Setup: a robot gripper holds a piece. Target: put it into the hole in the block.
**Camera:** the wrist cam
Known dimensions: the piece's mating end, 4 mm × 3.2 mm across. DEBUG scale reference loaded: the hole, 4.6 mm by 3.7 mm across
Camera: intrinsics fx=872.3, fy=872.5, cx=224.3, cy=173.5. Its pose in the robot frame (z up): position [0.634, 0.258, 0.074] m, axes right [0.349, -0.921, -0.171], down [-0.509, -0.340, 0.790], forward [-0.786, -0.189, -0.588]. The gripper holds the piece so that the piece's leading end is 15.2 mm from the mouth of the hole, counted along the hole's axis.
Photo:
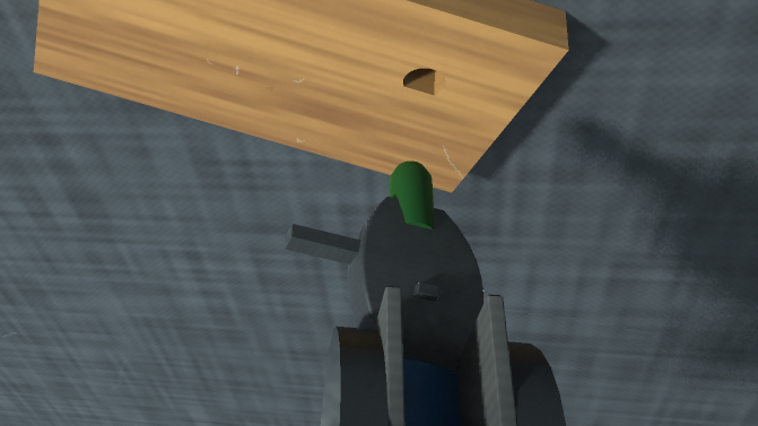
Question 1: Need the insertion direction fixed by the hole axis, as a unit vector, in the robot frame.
[0.00, 0.00, -1.00]
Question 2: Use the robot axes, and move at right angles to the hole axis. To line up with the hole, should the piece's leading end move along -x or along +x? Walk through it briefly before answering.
Move right ≈ 0.9 mm, along [0.48, -0.88, 0.00]
Move to the far side ≈ 3.8 mm, along [-0.88, -0.48, 0.00]
x: 0.9 × 0.48 + 3.8 × -0.88 = -2.9 mm
Answer: -x
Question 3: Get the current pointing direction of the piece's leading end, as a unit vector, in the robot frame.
[-0.06, 0.05, -1.00]
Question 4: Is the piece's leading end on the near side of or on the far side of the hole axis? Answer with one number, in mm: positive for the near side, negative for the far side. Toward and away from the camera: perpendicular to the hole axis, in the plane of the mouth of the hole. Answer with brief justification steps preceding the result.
Leading end at [410, 170], hole at [424, 82]
Gap along the axis ≈ 15.2 mm
Pushed straight in, it lands at [416, 57]
Its miss has a component of 24.8 px to the near side
Scale that way ≈ 6.49 px/mm
Offset = 24.8 / 6.49 = 3.8 mm
Answer: 3.8
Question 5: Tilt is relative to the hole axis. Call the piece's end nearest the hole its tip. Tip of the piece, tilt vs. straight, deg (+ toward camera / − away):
-2°
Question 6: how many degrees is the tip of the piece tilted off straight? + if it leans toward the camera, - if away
-2°
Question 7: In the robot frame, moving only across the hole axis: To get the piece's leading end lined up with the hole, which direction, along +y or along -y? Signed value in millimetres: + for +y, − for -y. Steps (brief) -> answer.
Move right ≈ 0.9 mm, along [0.48, -0.88, 0.00]
Move to the far side ≈ 3.8 mm, along [-0.88, -0.48, 0.00]
y: 0.9 × -0.88 + 3.8 × -0.48 = -2.6 mm
Answer: -2.6
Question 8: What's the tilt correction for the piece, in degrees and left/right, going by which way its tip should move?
4° right
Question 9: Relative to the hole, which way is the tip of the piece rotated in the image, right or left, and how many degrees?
Left, 4 degrees
